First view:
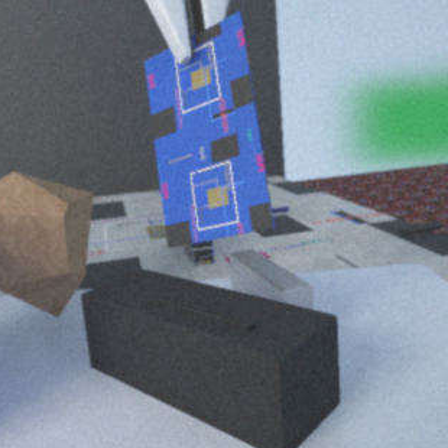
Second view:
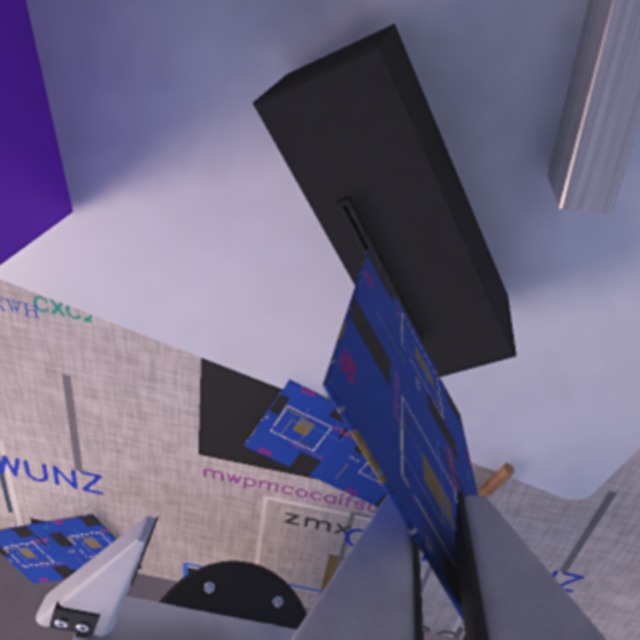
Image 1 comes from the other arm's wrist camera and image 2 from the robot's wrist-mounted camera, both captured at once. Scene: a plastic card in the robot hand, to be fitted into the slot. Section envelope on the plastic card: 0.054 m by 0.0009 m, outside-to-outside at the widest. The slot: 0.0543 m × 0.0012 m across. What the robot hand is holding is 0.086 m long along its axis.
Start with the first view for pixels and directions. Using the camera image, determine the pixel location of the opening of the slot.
(194, 307)

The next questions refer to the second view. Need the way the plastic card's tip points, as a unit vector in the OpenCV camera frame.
[0.00, -0.19, 0.98]

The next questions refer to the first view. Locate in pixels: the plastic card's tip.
(217, 238)

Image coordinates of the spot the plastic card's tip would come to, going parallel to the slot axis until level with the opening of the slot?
(222, 301)

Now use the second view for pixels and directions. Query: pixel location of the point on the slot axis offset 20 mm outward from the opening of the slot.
(374, 315)

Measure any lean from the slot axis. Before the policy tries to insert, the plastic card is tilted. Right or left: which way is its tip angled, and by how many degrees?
Left, 2 degrees

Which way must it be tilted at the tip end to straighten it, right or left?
right

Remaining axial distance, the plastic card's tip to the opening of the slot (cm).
2.66 cm

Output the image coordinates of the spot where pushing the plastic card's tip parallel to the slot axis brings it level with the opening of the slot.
(420, 282)

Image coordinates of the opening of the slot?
(382, 278)

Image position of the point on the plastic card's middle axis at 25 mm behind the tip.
(417, 370)

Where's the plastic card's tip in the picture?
(414, 334)

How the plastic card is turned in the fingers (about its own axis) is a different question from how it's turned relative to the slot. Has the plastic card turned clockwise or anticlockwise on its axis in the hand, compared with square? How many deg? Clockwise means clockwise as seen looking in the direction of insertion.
30° anticlockwise

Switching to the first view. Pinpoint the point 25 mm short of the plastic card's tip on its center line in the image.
(208, 178)

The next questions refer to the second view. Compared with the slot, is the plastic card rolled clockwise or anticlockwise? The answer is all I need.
Anticlockwise

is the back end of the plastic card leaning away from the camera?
no

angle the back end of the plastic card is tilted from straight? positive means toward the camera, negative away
+19°

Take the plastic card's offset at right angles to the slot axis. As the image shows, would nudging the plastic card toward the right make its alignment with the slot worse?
Yes

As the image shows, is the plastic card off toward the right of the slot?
Yes
